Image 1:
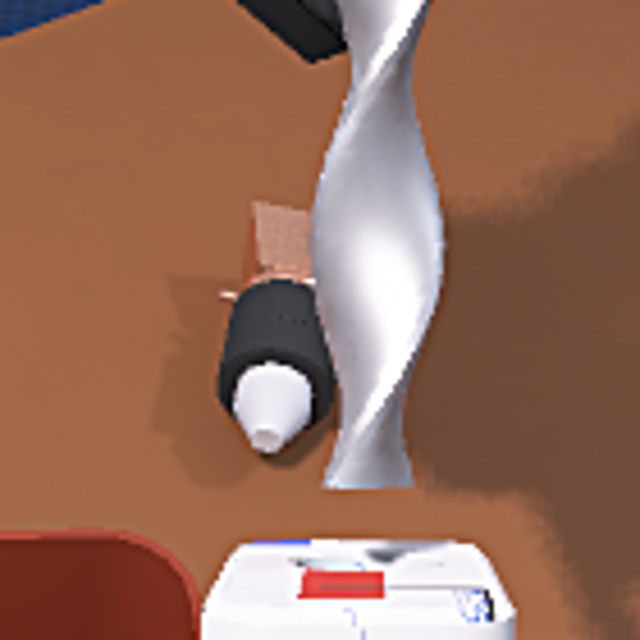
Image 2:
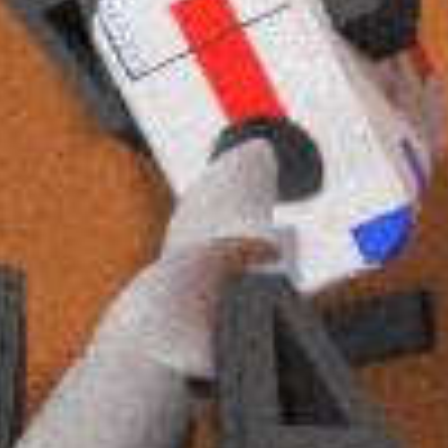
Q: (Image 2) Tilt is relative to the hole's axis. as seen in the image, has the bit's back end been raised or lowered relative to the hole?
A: it's been lowered.
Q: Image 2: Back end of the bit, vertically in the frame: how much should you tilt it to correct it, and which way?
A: 3°, up
